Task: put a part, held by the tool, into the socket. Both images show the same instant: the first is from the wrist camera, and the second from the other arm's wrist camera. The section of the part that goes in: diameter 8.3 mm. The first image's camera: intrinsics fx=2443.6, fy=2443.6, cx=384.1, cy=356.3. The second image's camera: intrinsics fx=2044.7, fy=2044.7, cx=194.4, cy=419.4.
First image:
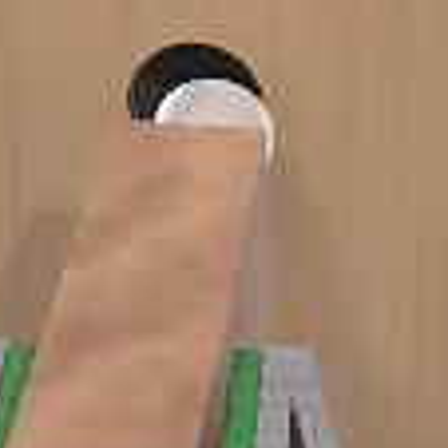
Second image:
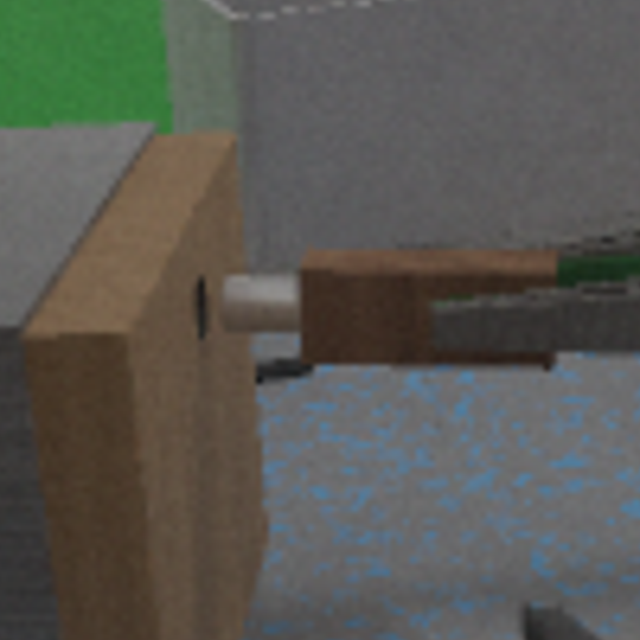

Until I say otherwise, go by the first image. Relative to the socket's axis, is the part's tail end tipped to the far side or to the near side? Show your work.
If it were straight, the part would be seen about 29° from end-on
It's seen about 32° from end-on
Its tail end leans 32 - 29 = 3° to the far side, so its leading end points to the near side
=> Far side
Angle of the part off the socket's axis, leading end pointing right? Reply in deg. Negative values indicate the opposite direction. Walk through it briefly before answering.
Leading end at [215, 128]
30 mm back along its center line: [149, 386]
If it were straight, that would be at [166, 373]
The difference has a component of 14.5 px left
At about 17.01 px/mm, that's 14.5 / 17.01 = 0.9 mm
Its tail end leans asin(0.9 / 30) = 2° that way, so its leading end points right
=> 2
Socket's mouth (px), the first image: [195, 104]
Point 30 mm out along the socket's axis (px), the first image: [145, 340]
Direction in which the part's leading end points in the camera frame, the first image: [0.07, -0.58, 0.81]
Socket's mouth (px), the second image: [201, 309]
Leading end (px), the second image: [226, 304]
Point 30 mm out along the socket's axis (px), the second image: [406, 303]
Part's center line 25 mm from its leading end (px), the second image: [396, 307]
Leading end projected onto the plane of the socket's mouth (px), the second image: [203, 305]
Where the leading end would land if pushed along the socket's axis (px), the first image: [219, 105]
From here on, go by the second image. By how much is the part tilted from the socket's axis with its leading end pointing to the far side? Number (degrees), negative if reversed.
1
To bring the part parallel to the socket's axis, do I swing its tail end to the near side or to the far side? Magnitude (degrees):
Far side, 1°
